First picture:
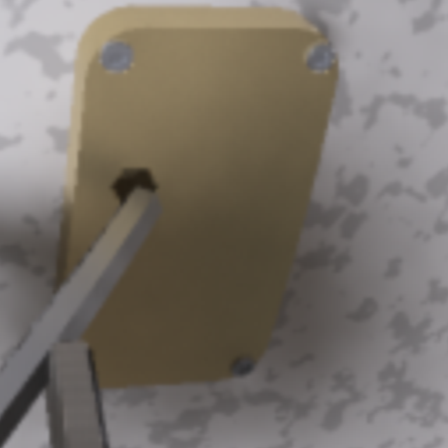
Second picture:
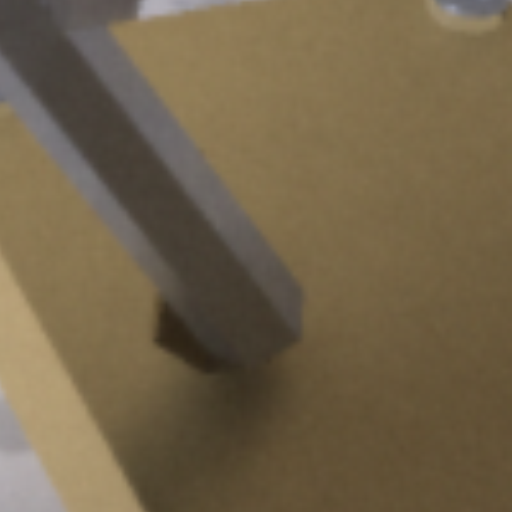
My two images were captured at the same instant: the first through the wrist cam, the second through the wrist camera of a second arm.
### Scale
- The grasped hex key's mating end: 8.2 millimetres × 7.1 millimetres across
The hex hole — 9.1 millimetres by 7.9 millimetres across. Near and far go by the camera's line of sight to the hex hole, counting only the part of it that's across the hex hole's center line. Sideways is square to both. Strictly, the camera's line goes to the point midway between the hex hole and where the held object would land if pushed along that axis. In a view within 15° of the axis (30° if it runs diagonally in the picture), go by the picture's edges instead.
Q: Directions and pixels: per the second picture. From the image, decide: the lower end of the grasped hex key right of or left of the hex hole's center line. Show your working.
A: Tip at (257, 323), hex hole at (212, 327)
Gap along the axis ≈ 2.1 mm
Pushed straight in, it lands at (253, 344)
Its miss has a component of 43.3 px right
Scale that way ≈ 14.05 px/mm
Offset = 43.3 / 14.05 = 3.1 mm
So: Right
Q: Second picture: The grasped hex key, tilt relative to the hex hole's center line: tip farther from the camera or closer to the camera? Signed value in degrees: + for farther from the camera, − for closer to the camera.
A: 22
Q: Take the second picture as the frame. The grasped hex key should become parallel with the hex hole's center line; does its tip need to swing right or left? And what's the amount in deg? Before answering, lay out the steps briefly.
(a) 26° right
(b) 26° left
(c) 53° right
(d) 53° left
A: Tip at (257, 323)
30 mm back along its center line: (97, 116)
If it were straight, that would be at (321, 2)
The difference has a component of 197.2 px left
At about 15.2 px/mm, that's 197.2 / 15.2 = 13.0 mm
Its rear end leans asin(13.0 / 30) = 26° that way, so its tip points right
So: b
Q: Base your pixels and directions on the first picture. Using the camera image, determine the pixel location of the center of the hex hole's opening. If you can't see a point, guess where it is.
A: (133, 187)
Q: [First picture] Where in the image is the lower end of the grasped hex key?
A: (144, 202)
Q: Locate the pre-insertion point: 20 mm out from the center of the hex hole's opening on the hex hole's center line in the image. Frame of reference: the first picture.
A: (156, 246)
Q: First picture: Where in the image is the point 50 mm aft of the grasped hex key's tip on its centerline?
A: (30, 367)
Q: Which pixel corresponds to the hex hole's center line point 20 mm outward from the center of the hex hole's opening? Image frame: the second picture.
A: (251, 120)
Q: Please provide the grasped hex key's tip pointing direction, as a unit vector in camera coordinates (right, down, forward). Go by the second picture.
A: [0.53, 0.49, 0.69]
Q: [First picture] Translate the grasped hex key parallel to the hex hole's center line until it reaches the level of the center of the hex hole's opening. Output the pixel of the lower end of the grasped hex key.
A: (142, 196)
